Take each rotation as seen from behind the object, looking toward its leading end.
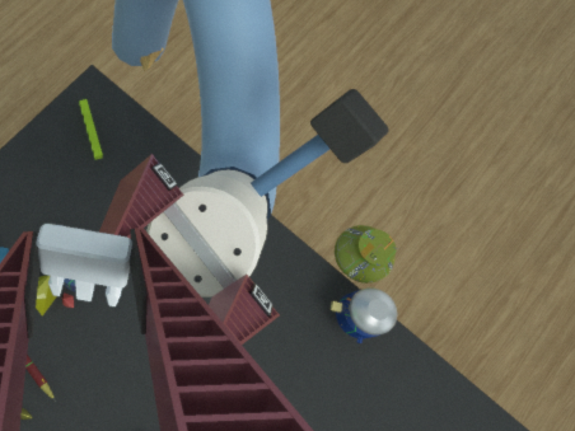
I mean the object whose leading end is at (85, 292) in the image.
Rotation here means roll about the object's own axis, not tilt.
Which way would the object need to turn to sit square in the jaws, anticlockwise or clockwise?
Anticlockwise

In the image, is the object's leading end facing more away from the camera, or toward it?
Away
